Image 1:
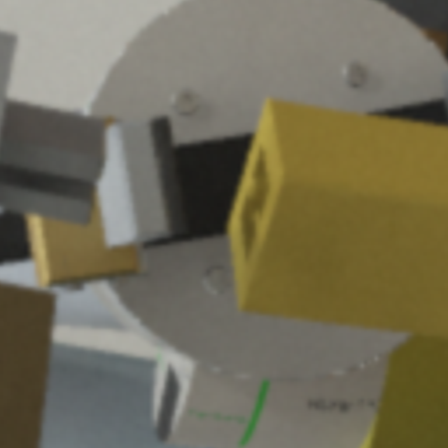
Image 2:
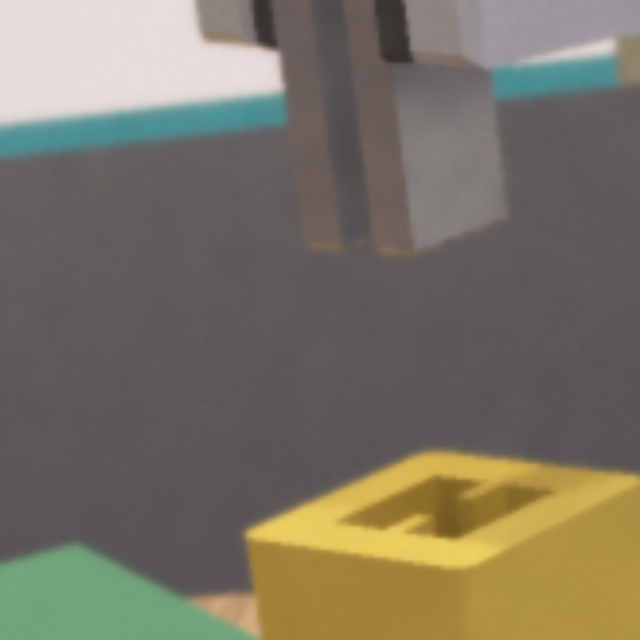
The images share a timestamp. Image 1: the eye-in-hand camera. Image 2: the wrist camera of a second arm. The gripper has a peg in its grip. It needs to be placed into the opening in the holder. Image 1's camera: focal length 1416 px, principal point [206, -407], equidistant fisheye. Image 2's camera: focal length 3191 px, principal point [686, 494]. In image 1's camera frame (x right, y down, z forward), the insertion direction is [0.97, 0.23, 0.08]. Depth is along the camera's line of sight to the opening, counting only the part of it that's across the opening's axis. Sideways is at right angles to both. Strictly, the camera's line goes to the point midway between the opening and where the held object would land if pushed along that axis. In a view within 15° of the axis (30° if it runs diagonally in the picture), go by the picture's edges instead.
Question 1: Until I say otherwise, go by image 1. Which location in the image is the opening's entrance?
[254, 202]
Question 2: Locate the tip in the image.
[98, 172]
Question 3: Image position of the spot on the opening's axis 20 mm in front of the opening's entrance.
[45, 164]
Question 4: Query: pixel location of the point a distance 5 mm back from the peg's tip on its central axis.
[46, 161]
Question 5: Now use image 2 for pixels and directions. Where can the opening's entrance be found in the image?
[445, 506]
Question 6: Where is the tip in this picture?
[406, 235]
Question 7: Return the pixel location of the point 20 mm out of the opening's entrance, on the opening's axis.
[399, 140]
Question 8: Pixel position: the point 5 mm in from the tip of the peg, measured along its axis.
[395, 141]
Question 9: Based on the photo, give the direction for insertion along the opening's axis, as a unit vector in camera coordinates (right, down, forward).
[0.10, 0.95, 0.30]
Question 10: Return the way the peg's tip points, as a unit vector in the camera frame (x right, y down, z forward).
[0.10, 0.95, 0.30]
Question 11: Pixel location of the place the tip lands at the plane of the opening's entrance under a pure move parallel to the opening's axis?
[440, 508]
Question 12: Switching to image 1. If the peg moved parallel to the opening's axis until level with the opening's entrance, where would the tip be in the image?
[254, 200]
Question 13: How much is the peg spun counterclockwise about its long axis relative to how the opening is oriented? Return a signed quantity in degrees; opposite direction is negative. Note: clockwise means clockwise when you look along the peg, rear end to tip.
0
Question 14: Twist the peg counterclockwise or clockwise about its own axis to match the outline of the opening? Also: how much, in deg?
0°
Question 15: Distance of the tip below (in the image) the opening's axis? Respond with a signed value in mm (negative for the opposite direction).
0
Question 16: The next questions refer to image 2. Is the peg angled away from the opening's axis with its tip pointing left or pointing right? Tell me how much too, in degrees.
0°
